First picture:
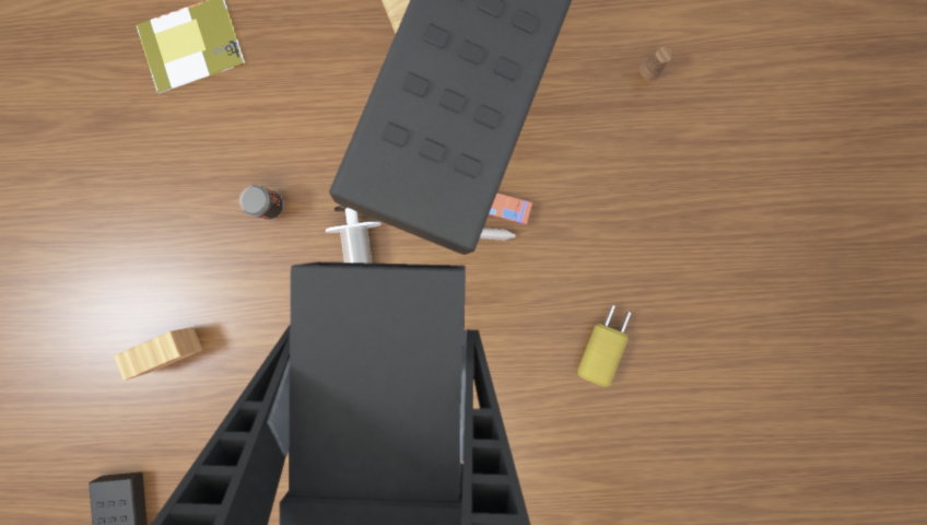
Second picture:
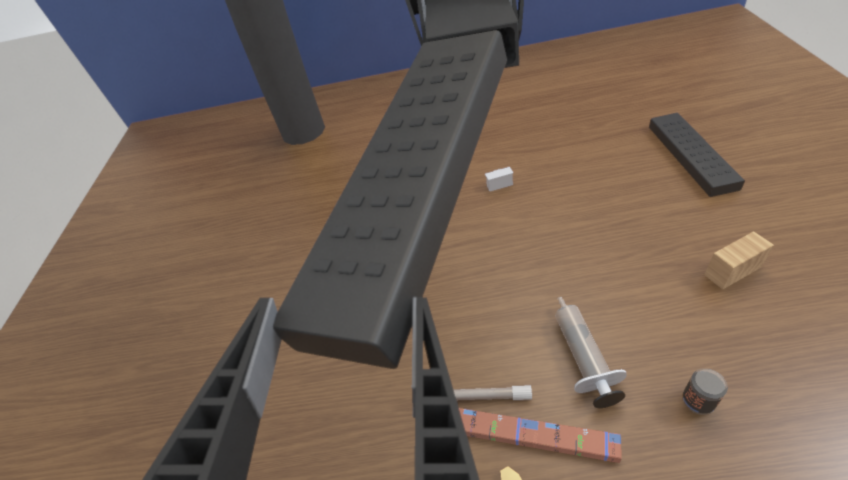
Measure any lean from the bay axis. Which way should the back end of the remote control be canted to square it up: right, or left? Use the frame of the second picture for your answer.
It should be canted right.
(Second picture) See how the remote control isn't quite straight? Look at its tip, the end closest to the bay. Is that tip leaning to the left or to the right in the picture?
Right
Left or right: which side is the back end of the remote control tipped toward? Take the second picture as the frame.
Left
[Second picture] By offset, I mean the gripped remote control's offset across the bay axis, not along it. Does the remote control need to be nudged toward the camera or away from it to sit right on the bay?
Away from it
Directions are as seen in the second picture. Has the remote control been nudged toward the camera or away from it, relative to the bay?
Toward it
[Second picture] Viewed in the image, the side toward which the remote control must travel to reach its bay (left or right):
Right
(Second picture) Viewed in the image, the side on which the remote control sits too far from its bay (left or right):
Left
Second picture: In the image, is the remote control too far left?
Yes
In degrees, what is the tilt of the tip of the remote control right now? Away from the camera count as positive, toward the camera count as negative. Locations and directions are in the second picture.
-7.3°
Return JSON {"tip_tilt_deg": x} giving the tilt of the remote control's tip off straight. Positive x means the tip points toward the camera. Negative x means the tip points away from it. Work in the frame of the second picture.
{"tip_tilt_deg": 7.3}
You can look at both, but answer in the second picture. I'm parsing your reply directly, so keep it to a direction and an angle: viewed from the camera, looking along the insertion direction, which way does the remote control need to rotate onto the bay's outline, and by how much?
clockwise 8.6°
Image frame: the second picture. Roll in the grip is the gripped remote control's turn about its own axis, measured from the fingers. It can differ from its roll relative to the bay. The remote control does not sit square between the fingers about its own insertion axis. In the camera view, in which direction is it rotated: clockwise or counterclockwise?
Counterclockwise
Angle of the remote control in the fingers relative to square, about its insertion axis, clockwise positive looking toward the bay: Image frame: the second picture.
-20.6°
